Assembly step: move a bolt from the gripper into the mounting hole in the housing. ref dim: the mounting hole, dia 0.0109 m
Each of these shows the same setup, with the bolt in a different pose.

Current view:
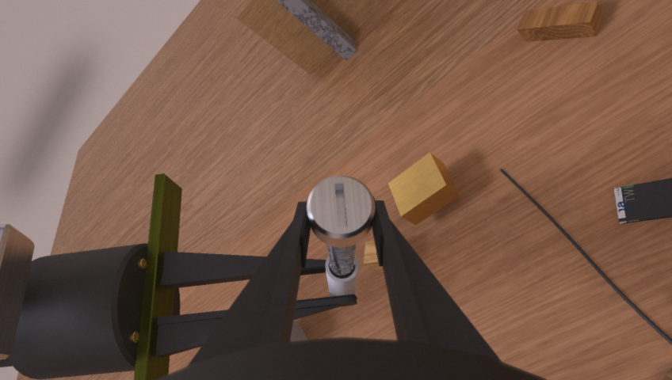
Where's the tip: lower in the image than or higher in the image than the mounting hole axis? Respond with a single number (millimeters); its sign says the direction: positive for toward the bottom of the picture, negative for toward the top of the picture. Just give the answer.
-0.2
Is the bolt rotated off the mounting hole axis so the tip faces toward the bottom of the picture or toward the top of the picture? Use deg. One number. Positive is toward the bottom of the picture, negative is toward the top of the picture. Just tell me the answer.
0.0
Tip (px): (341, 263)
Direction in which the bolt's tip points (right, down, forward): [0.02, 0.42, 0.91]

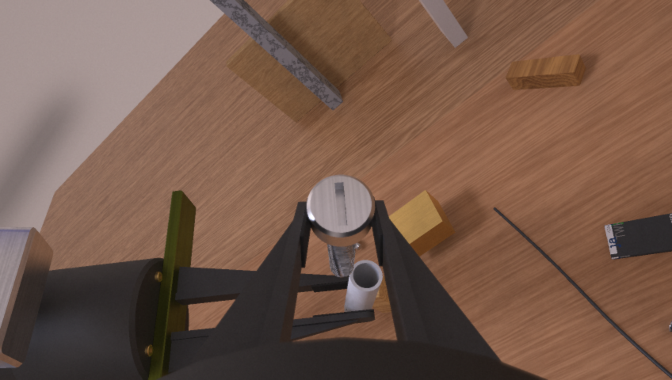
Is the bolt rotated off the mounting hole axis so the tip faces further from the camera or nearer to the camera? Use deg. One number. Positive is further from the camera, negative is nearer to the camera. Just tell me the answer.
5.8
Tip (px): (342, 265)
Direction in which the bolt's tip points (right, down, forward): [0.02, 0.43, 0.90]
